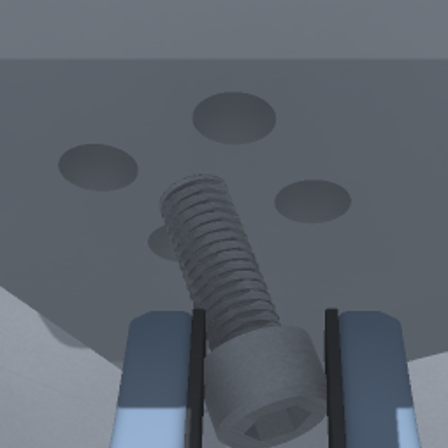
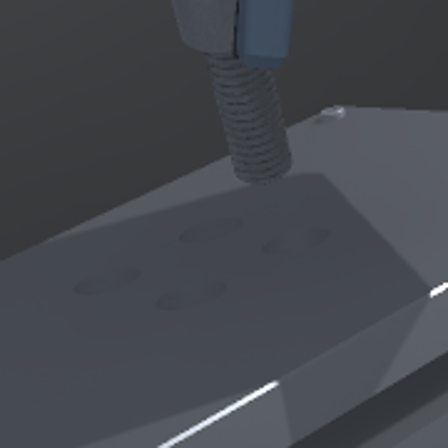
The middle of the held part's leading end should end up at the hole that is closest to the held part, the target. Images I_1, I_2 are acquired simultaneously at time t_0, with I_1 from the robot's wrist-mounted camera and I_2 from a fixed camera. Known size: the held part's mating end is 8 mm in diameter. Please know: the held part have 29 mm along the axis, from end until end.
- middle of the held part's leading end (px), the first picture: [192, 195]
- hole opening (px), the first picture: [234, 119]
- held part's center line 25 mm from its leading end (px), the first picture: [266, 392]
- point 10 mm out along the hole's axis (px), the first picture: [233, 194]
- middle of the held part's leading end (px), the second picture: [263, 167]
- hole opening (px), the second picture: [296, 241]
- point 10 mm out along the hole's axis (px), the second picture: [277, 168]
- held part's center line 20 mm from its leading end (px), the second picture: [231, 31]
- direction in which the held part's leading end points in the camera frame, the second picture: [0.12, 0.66, 0.74]
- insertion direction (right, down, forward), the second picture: [0.20, 0.85, 0.49]
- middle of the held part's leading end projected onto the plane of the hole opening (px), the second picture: [281, 234]
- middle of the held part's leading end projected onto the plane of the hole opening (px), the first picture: [194, 125]

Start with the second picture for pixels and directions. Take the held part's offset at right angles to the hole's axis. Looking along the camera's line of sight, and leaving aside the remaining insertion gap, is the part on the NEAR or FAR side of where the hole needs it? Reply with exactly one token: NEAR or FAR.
FAR

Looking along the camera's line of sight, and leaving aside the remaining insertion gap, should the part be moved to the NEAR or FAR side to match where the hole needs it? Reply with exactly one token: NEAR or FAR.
NEAR

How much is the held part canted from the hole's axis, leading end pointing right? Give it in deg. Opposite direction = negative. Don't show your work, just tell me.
-1

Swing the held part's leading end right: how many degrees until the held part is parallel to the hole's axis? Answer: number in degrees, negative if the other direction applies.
+1

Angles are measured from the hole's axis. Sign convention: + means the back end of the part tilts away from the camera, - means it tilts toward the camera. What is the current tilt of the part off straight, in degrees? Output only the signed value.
-19

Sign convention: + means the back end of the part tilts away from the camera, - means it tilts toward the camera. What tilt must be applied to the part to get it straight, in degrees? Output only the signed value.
+19
